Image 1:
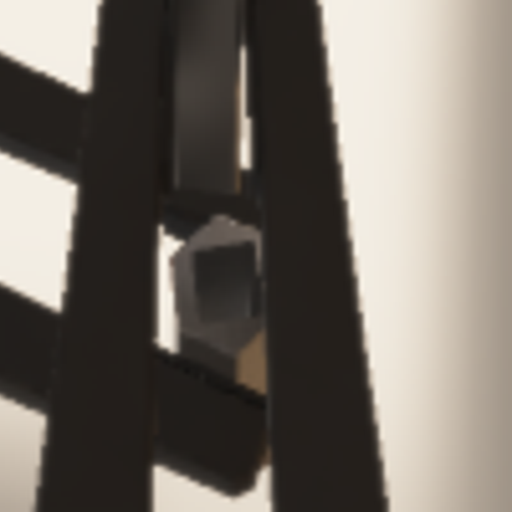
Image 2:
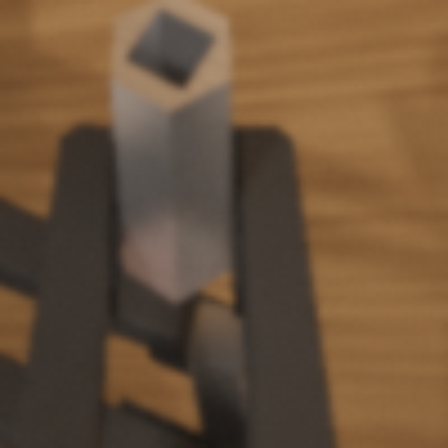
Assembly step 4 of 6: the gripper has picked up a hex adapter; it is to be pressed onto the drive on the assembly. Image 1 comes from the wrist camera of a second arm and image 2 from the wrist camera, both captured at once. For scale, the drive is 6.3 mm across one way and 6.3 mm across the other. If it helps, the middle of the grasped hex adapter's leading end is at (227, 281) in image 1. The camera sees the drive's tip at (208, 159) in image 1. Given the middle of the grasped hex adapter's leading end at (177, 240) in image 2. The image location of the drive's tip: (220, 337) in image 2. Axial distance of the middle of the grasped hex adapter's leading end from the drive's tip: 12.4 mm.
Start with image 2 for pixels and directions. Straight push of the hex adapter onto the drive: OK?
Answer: No. Swing the hex adapter's rear end 5° to the left and 2° further from the camera, pivoting on its leading end. Roll it 15° anticlockwise, as seen from its rear end. Shift the hex adapter 2.8 mm to the right and 4.1 mm nearer to the camera. Then guide it straight on.
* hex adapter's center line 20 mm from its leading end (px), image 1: (227, 373)
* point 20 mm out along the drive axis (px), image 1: (207, 278)
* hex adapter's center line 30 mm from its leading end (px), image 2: (171, 65)
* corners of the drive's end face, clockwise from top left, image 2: (200, 300), (254, 314), (241, 375), (185, 360)
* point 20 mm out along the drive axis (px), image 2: (202, 230)
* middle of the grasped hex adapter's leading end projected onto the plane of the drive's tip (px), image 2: (189, 304)
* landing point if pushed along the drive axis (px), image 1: (229, 206)
